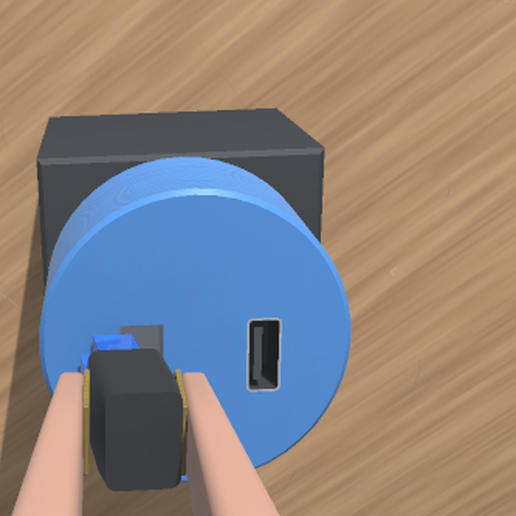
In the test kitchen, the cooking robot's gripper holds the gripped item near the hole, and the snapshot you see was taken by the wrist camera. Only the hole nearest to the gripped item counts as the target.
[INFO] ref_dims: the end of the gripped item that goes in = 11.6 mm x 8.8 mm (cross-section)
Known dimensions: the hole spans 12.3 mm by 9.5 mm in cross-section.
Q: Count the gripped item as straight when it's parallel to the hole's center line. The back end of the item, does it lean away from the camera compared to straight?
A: No

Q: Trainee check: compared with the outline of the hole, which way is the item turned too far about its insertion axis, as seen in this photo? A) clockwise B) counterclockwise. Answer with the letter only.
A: A

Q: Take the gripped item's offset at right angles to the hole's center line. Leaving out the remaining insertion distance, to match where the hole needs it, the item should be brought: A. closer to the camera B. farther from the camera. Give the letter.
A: A

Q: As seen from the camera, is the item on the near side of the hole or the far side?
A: far

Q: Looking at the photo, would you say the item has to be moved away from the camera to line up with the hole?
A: No

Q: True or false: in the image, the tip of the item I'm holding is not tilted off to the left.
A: False

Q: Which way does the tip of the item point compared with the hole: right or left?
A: Left

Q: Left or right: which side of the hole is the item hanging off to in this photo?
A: left

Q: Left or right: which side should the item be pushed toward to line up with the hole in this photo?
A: right
